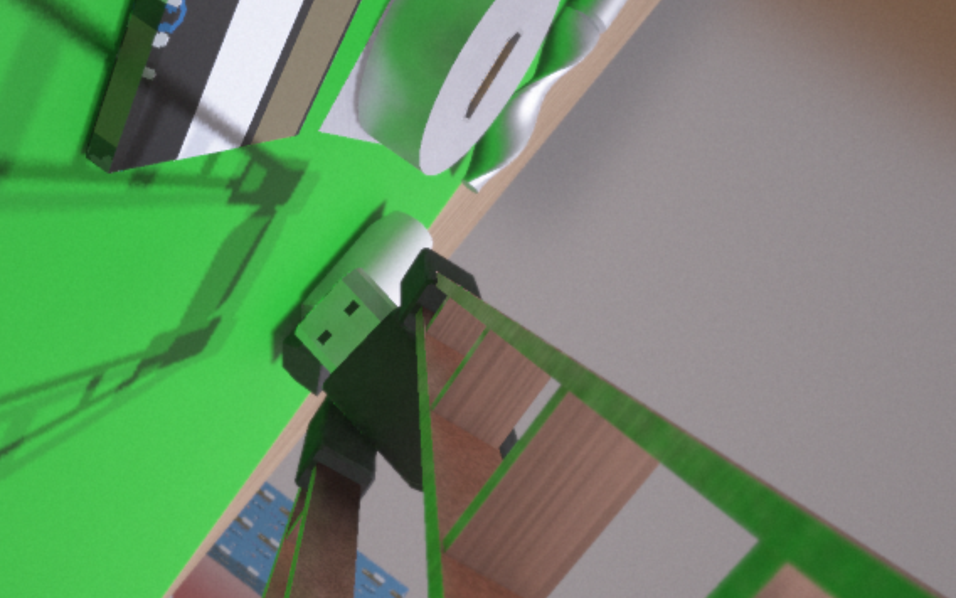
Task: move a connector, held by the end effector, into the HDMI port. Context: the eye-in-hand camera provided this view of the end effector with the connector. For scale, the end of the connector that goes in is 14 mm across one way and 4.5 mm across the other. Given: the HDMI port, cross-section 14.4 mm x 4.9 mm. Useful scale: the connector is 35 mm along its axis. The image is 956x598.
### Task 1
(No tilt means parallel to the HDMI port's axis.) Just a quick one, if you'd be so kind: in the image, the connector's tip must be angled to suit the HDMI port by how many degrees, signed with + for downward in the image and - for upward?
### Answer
+10°

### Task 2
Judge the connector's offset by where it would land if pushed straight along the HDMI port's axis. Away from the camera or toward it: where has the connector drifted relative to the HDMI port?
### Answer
Toward it

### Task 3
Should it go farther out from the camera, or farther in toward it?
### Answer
Farther out from the camera, 11.7 mm.

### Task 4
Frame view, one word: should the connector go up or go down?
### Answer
up
